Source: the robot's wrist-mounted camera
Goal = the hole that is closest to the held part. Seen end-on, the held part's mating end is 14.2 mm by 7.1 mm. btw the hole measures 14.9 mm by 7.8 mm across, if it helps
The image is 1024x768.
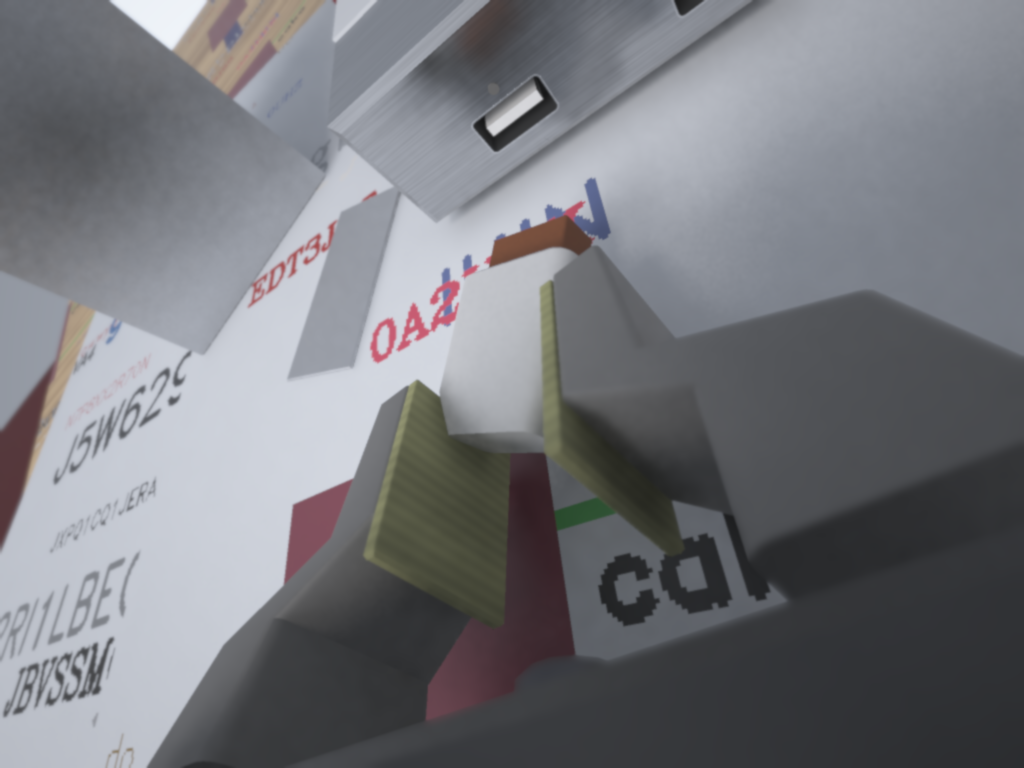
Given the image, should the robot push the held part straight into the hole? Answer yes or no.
No. Swing the held part's rear end 19° right and 10° towards the camera, pivoting on its leading end. Turn it 4° clockwise, as seen from its rear end. Then slide it straight in.
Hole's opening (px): [514, 116]
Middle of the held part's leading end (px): [541, 240]
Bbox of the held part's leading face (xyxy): [492, 212, 593, 263]
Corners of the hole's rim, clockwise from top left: [470, 125], [536, 73], [559, 107], [495, 153]
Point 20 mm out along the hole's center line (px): [530, 184]
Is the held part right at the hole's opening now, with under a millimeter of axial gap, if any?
No
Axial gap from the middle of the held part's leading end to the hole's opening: 33 mm
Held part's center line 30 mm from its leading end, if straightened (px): [579, 408]
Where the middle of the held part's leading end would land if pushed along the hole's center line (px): [514, 117]
